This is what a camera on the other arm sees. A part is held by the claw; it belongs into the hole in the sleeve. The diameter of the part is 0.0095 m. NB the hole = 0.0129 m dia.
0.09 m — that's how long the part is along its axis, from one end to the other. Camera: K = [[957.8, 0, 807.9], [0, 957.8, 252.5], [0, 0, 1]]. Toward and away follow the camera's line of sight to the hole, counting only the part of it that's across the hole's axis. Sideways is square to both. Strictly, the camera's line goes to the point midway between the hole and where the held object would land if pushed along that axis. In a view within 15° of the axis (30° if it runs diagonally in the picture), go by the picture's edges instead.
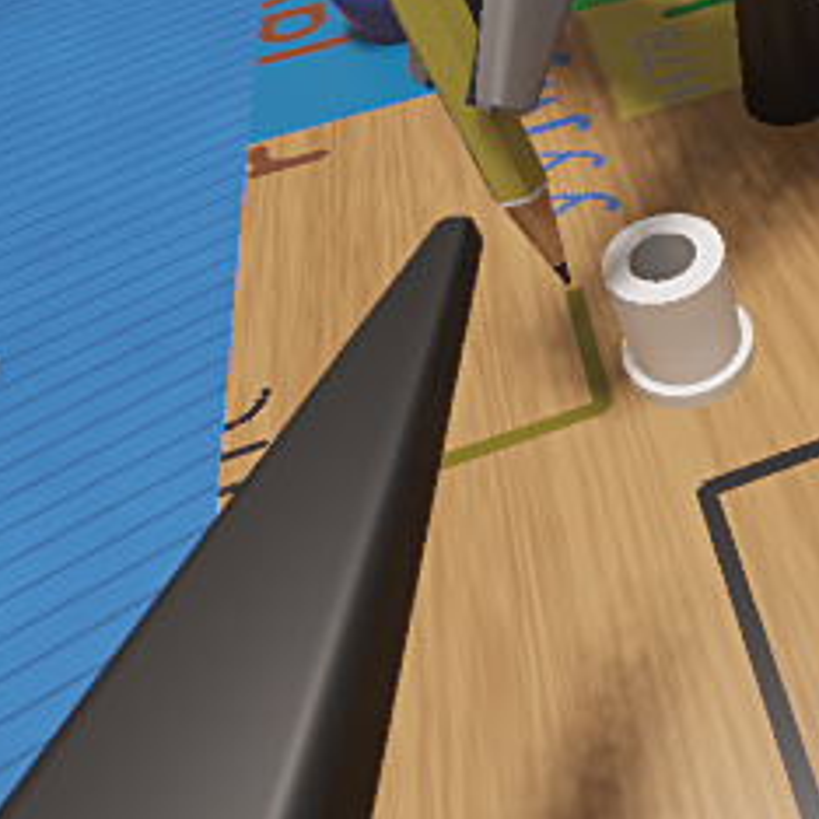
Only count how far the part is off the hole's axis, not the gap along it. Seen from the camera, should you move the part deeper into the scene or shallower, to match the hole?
Deeper

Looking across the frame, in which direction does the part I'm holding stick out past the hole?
To the left.

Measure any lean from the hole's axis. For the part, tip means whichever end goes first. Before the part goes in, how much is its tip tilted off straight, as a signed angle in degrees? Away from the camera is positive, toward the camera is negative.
-9°

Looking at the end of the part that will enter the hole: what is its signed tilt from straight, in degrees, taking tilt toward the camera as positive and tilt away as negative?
9°

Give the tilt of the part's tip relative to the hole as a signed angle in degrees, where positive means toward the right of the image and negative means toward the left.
+4°

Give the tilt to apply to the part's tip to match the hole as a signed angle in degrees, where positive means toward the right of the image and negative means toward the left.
-4°
